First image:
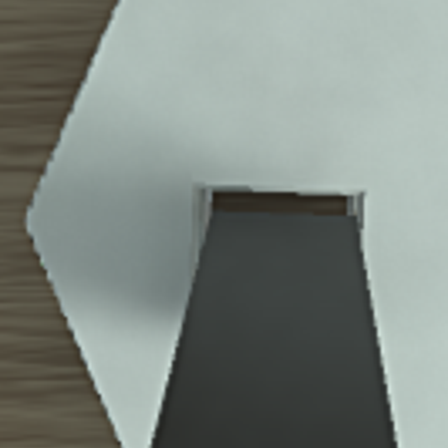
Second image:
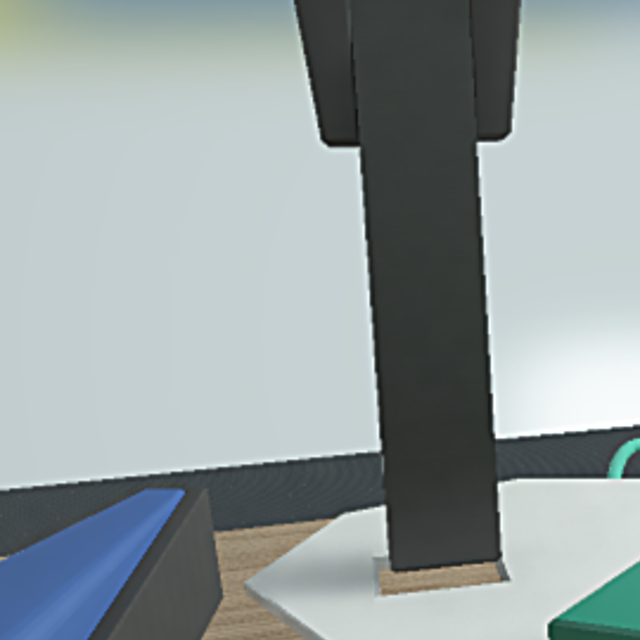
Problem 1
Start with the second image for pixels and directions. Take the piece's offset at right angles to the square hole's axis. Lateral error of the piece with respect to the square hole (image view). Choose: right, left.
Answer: Right
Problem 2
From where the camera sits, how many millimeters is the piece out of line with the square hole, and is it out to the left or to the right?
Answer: 1.0 mm, to the right
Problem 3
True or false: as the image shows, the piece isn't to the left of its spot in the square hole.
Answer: True
